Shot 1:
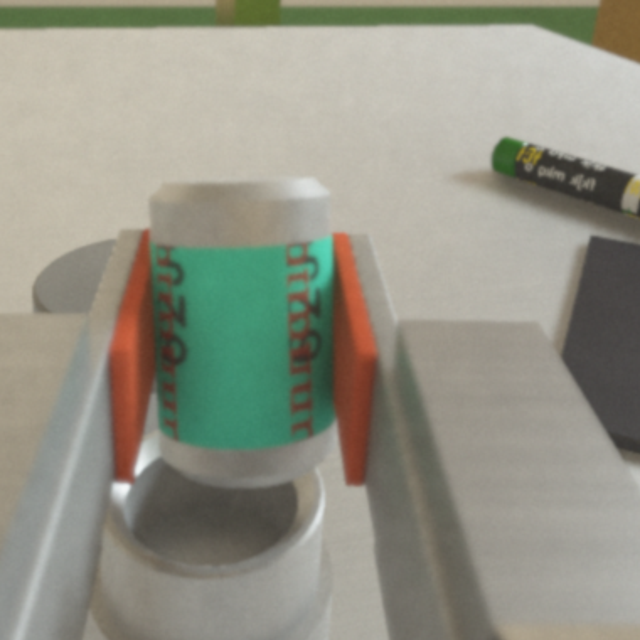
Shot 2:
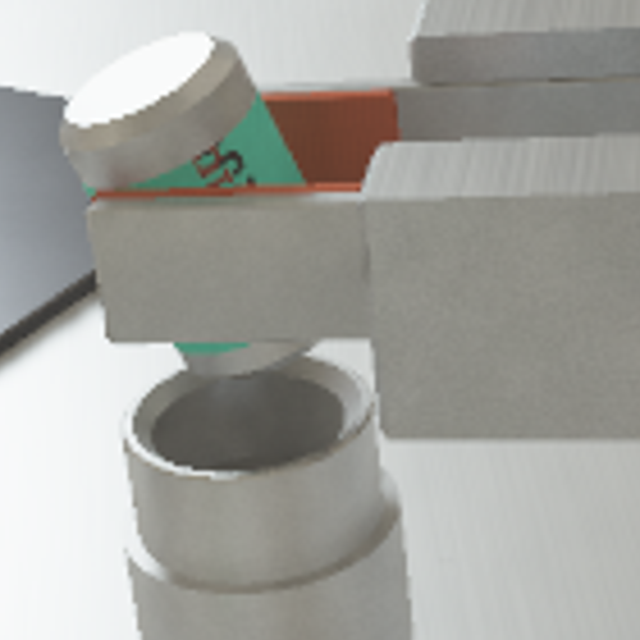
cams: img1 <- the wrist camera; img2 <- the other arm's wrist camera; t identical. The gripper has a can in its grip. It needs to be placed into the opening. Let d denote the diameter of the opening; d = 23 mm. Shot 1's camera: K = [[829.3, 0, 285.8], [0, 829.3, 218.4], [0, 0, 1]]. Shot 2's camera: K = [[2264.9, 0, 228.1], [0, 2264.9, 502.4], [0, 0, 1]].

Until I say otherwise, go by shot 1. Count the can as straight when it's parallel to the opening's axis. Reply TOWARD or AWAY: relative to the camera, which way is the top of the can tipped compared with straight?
AWAY
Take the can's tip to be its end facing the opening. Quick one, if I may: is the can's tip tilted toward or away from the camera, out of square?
Toward
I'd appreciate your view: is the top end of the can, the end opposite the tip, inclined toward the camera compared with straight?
No
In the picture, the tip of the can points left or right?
right
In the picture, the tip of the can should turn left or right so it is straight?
left
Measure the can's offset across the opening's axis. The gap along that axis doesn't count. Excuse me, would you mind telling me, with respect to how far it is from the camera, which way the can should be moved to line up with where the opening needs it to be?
Farther from the camera
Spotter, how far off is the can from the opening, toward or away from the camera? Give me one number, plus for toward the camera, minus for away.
+3.5 mm
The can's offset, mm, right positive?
4.7 mm
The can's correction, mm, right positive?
-4.7 mm
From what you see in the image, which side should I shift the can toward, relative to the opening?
The left
